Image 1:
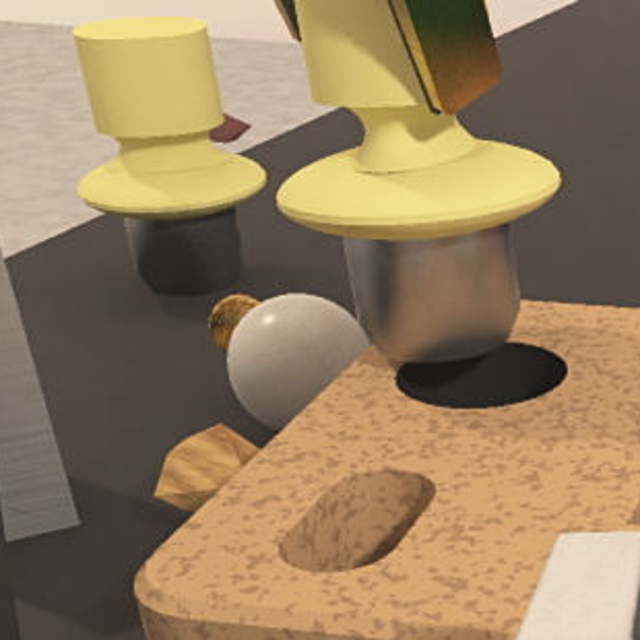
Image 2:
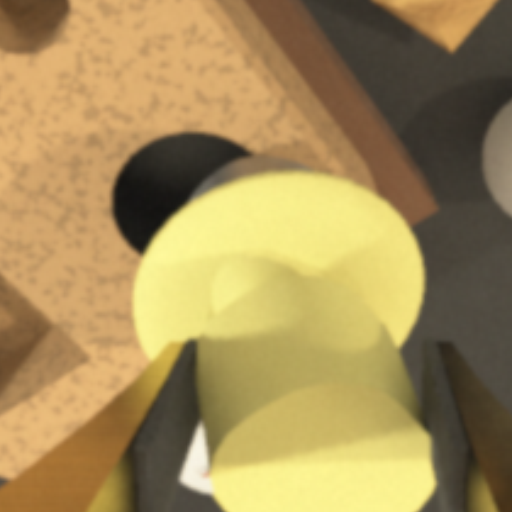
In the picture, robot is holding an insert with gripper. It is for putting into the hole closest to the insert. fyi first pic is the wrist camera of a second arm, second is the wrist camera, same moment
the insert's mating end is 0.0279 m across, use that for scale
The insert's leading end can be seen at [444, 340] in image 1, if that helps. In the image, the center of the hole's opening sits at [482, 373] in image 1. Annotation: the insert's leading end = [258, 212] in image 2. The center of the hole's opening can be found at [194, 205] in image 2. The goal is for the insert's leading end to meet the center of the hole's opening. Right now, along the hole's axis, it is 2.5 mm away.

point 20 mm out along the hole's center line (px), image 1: [470, 259]
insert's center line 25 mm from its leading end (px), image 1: [422, 196]
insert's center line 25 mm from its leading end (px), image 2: [280, 294]
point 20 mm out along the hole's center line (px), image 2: [195, 267]
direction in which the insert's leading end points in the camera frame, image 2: [-0.20, -0.57, 0.80]
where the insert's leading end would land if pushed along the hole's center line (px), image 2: [257, 205]
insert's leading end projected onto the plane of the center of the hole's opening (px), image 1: [445, 354]
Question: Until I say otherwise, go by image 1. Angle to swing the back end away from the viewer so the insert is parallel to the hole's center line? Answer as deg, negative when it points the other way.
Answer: -4
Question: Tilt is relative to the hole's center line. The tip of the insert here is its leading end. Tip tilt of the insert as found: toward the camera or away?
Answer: As found, the tip is tilted 4° toward the camera.
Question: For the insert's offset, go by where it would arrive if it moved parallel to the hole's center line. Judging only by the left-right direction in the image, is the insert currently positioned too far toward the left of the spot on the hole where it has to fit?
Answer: Yes
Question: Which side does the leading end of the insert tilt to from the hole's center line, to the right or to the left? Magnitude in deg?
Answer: 2° right
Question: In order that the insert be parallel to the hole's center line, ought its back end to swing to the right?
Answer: yes
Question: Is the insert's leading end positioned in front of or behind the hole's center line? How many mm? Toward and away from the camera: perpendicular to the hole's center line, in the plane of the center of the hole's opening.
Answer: 9.8 mm behind
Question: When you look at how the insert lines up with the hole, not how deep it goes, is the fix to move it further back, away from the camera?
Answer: No
